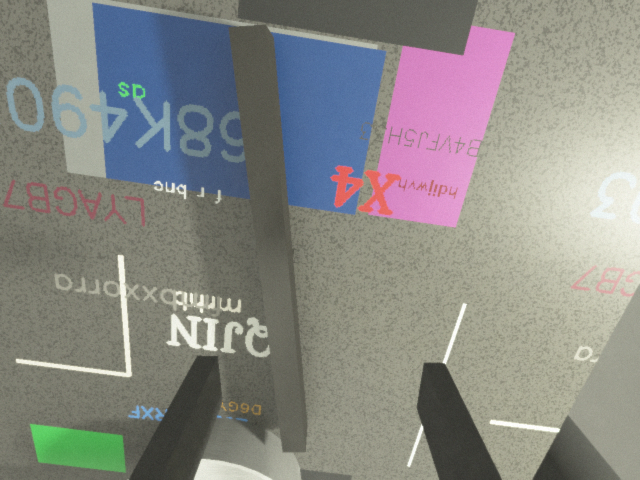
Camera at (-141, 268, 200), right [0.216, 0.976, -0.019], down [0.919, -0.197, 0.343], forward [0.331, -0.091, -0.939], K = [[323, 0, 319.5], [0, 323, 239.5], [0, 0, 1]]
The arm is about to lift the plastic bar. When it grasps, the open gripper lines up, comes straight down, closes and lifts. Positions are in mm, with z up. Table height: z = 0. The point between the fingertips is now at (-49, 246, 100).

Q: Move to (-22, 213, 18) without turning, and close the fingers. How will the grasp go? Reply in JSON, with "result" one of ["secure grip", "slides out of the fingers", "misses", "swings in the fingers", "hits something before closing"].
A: {"result": "secure grip"}

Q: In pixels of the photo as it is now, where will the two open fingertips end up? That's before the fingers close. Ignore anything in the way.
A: (224, 324) and (339, 328)
